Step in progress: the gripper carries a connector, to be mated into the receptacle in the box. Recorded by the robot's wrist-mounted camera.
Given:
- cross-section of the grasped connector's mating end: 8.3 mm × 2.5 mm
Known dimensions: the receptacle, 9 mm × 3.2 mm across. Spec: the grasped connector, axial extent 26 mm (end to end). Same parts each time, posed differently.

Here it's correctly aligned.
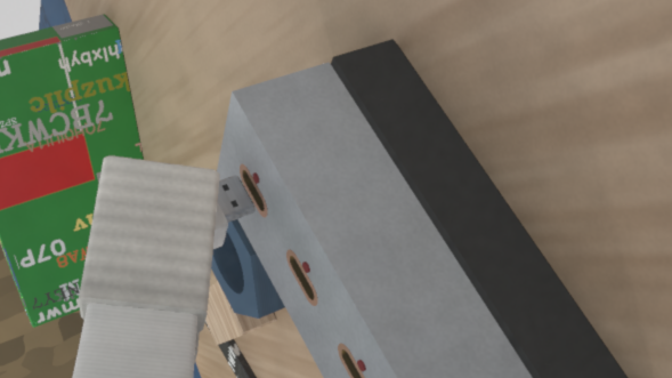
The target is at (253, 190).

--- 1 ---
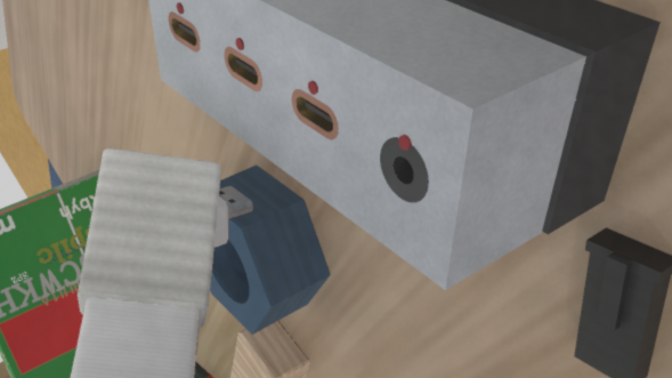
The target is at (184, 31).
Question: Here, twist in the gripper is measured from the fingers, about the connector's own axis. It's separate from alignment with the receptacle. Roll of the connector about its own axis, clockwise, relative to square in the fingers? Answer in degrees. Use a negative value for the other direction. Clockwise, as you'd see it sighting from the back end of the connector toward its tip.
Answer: -29
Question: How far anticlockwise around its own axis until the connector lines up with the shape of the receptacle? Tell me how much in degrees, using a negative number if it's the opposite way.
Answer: -4
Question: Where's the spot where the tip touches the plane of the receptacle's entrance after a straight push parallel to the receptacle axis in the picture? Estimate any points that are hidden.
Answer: (251, 193)
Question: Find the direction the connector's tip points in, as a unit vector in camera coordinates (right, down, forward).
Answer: [0.81, -0.31, 0.49]

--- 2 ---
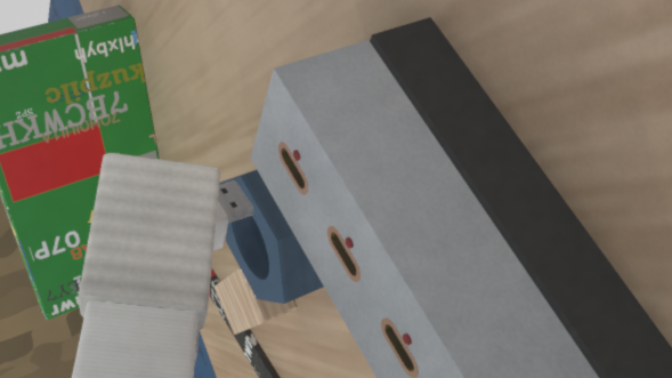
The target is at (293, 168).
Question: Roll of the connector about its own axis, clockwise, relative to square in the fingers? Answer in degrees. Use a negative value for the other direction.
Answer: -10
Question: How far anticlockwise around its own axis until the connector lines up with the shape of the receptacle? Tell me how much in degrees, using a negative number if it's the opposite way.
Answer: -10
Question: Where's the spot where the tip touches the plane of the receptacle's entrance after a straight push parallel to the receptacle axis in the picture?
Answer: (289, 181)
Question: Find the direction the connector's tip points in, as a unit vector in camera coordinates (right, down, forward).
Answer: [0.85, -0.31, 0.42]

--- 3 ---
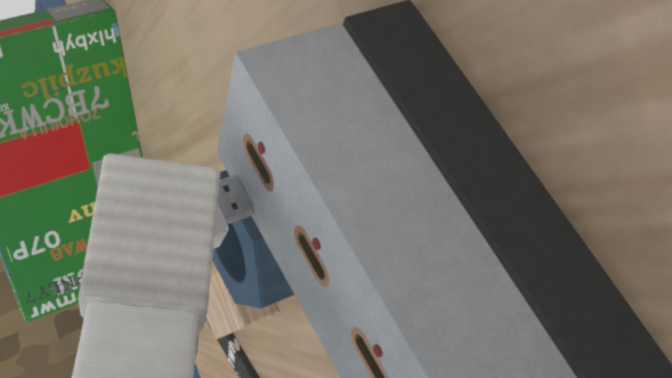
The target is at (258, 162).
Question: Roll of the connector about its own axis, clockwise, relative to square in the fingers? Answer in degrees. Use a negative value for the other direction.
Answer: +8
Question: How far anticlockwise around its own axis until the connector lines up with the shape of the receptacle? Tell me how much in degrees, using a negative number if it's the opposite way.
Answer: +8
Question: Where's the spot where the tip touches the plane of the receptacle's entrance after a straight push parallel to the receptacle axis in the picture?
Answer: (246, 194)
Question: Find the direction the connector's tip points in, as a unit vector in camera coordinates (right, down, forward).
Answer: [0.88, -0.33, 0.35]

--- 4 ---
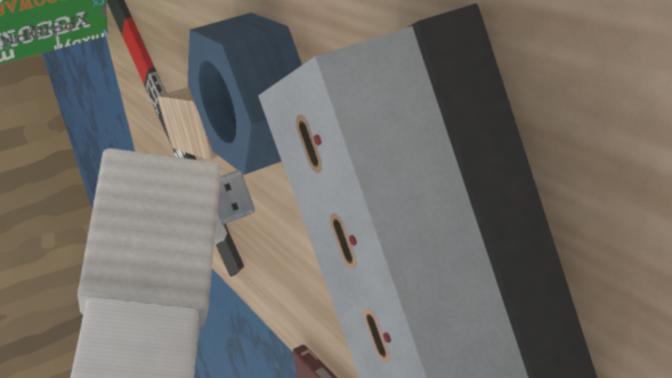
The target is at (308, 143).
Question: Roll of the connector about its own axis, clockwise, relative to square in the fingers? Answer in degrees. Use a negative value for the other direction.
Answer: +27
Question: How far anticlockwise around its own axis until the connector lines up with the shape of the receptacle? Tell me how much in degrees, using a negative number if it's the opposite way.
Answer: 0
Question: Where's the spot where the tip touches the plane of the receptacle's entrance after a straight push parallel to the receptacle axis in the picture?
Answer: (315, 166)
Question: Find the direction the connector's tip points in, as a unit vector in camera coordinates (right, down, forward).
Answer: [0.92, -0.36, 0.16]

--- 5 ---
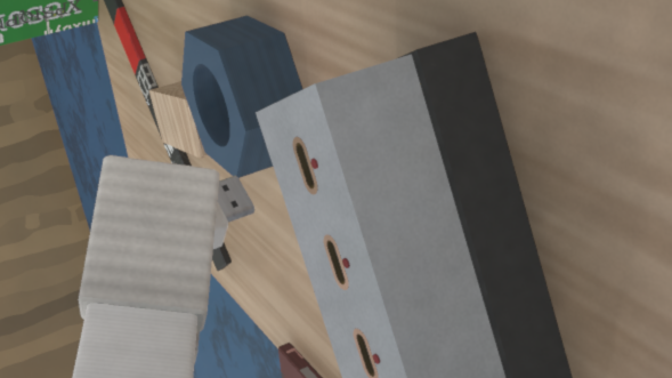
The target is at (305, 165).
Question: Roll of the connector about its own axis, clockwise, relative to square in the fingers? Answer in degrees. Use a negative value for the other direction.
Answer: 0
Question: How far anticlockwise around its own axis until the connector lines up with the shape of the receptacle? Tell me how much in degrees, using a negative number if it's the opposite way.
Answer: -29
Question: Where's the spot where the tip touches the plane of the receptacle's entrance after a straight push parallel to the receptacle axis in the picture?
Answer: (301, 173)
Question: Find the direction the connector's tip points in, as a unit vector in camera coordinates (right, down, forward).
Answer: [0.87, -0.34, 0.36]
